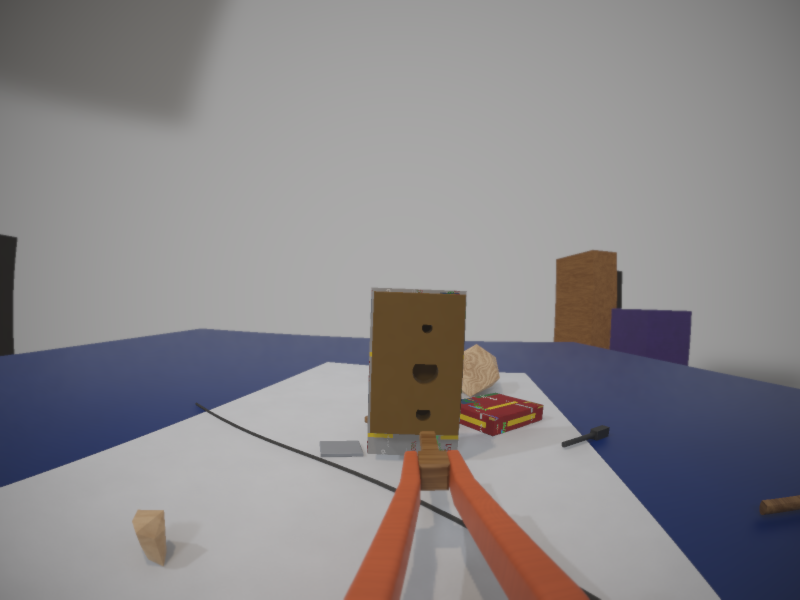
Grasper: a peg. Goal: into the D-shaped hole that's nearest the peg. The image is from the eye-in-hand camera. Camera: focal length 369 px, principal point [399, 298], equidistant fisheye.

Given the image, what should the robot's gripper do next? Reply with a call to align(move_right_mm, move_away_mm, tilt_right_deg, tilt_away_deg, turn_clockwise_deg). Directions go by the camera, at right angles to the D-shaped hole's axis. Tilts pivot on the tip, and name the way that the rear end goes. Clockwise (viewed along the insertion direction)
align(-0.1, 0.4, 1, 2, 2)
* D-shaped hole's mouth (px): [423, 414]
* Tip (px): [427, 435]
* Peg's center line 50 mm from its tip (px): [433, 476]
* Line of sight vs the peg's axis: 19°
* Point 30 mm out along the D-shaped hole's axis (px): [426, 430]
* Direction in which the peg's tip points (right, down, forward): [0.02, 0.04, 1.00]
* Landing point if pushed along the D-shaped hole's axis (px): [423, 413]
